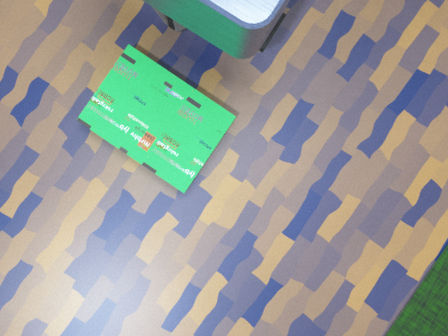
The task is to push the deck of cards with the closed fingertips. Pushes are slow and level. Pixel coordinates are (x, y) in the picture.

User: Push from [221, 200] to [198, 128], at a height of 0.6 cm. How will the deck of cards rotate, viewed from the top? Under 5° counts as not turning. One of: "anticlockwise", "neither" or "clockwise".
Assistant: anticlockwise

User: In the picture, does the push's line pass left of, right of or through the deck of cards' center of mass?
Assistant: Right of it

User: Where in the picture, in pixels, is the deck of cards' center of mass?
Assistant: [157, 119]

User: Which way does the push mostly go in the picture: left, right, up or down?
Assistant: up
